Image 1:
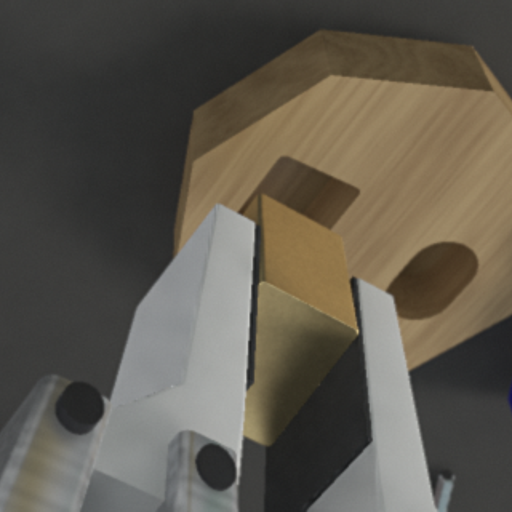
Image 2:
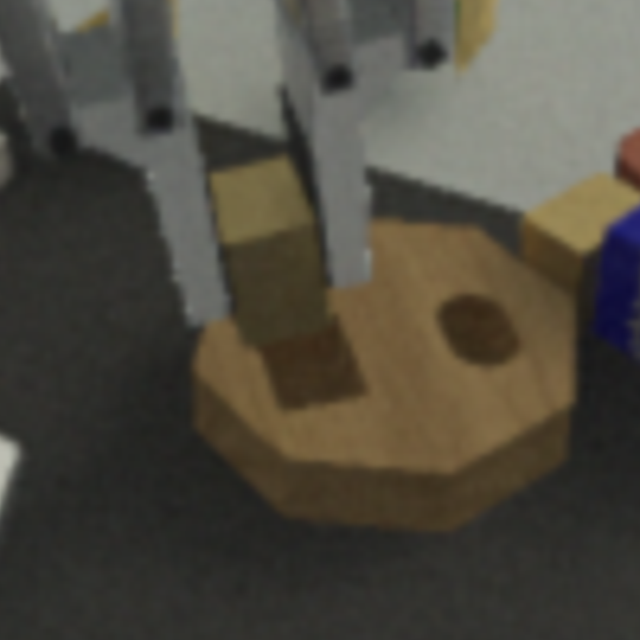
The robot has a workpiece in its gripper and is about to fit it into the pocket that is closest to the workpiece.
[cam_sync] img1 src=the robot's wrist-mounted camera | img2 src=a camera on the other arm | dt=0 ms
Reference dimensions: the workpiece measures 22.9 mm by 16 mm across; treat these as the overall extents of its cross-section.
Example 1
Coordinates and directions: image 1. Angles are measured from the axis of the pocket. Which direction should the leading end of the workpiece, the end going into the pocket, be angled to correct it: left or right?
left

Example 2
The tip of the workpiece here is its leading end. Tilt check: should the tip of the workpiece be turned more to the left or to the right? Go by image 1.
left

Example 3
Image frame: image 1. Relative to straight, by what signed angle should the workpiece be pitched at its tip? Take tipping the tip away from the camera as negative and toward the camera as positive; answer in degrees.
+9°

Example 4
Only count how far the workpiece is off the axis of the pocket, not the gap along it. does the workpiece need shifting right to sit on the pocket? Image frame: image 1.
yes

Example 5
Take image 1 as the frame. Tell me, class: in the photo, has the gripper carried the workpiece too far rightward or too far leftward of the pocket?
It has carried it too far leftward.

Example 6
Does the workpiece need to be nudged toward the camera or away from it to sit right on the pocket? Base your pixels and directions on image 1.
Away from it
